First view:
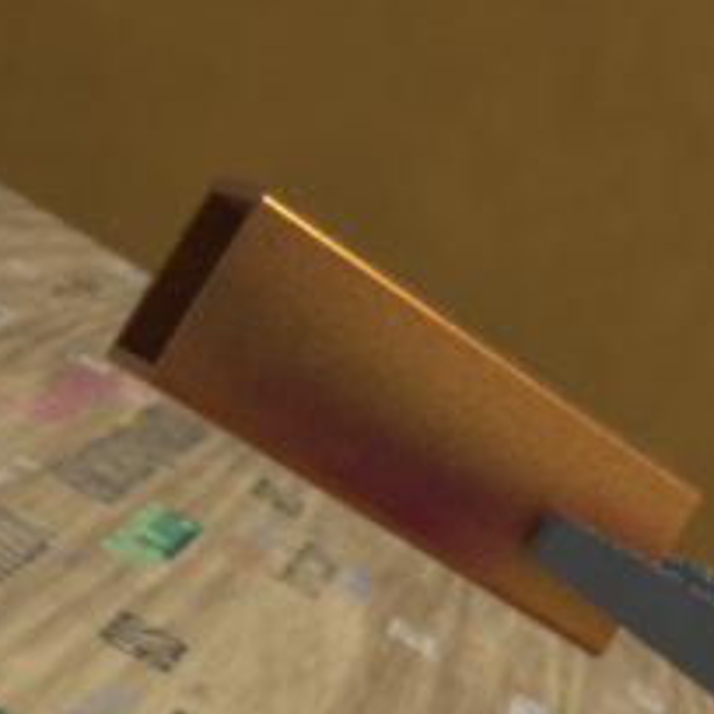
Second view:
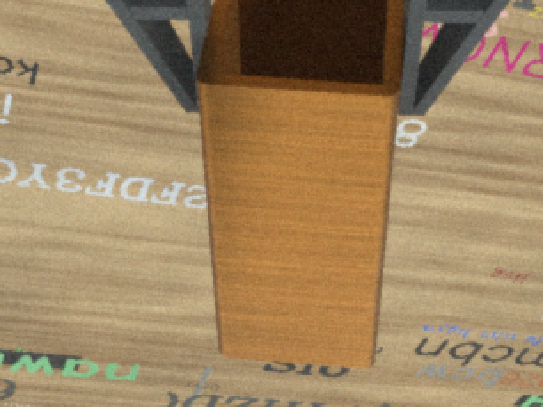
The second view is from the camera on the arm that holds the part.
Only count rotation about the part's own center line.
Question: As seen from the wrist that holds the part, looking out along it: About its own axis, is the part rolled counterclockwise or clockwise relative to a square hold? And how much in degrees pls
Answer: 5° clockwise
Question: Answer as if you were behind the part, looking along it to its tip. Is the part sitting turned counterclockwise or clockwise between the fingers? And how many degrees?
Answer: 5° clockwise
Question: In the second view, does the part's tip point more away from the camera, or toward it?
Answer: away
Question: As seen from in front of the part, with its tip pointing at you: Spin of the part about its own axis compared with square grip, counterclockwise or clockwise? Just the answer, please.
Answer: counterclockwise
